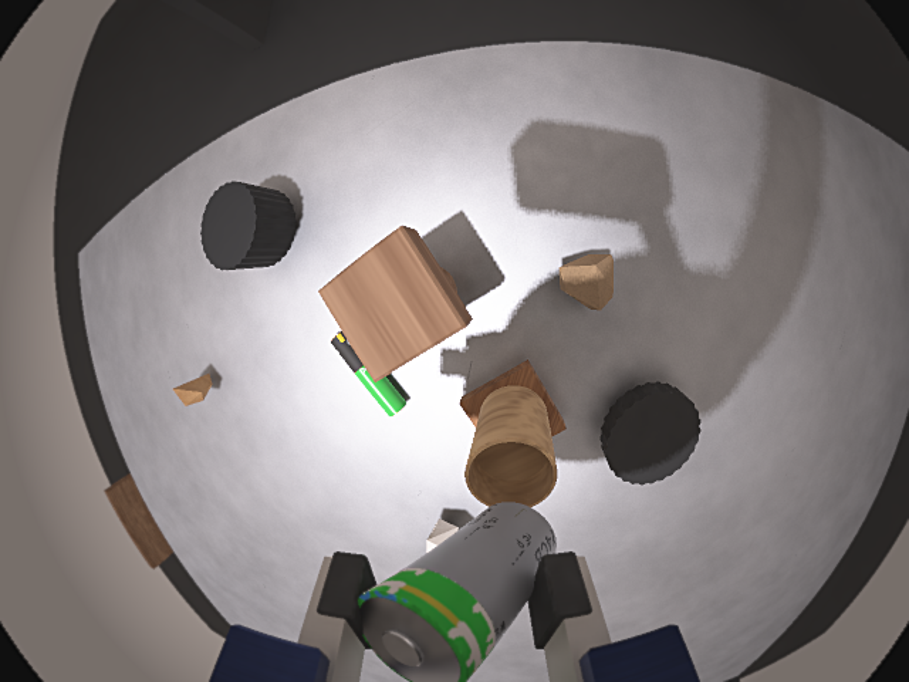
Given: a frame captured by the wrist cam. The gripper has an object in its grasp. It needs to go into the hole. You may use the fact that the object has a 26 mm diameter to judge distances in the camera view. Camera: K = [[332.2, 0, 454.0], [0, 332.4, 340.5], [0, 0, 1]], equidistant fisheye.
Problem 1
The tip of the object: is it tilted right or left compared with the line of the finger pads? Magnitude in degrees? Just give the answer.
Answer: Right, 32°
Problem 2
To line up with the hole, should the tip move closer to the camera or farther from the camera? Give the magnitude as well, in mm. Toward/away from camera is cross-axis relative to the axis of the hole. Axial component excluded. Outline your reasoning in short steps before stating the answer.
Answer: Tip at (514, 540), hole at (510, 478)
Gap along the axis ≈ 14.3 mm
Pushed straight in, it lands at (515, 509)
Its miss has a component of 31.5 px farther from the camera
Scale that way ≈ 2.37 px/mm
Offset = 31.5 / 2.37 = 13.3 mm
=> Closer, 13.3 mm
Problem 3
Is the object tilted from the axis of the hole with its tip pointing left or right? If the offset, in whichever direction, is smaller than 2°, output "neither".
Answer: Right
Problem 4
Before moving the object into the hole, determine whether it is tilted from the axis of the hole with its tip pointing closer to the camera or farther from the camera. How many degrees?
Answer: Farther, 17°
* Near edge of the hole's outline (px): (511, 442)
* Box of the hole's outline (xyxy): [468, 442, 553, 509]
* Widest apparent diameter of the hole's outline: 85 px
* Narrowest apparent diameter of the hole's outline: 67 px
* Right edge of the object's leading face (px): (556, 548)
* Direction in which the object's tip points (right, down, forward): [0.53, 0.06, 0.85]
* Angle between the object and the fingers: 39°
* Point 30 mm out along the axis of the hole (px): (505, 550)
